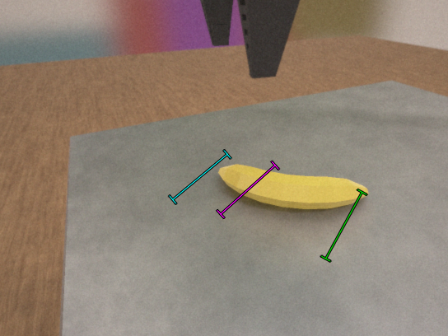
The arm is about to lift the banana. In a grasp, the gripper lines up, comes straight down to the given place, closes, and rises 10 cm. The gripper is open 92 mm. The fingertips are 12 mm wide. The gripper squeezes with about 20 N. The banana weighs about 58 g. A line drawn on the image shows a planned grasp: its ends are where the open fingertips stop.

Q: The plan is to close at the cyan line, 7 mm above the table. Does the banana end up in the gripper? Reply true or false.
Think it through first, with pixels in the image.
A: Open fingertips: (172, 199) and (227, 154)
Way in: clear.
Between the pads: nothing. They close 4 mm to the side of it.
Answer: false
